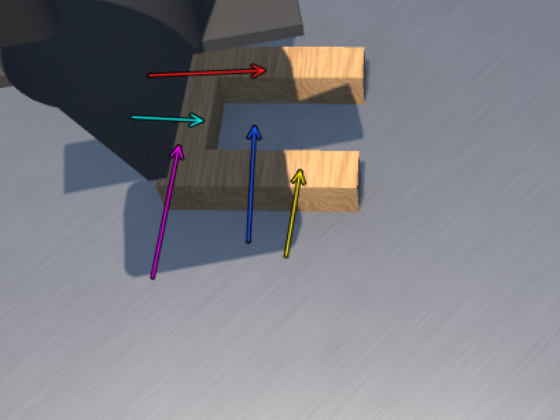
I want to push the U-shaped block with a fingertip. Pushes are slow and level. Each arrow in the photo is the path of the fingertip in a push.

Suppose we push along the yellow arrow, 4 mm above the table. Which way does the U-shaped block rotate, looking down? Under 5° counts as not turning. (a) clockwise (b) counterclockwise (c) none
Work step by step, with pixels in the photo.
The push goes from (286, 256) to (300, 171).
In the photo, it goes mostly up.
The center of mass is at (254, 125). Projected to the push's height, it's at (255, 132).
The push's line passes right of the center of mass.
Pushing up, right of the center of mass, turns it counterclockwise.
Answer: b
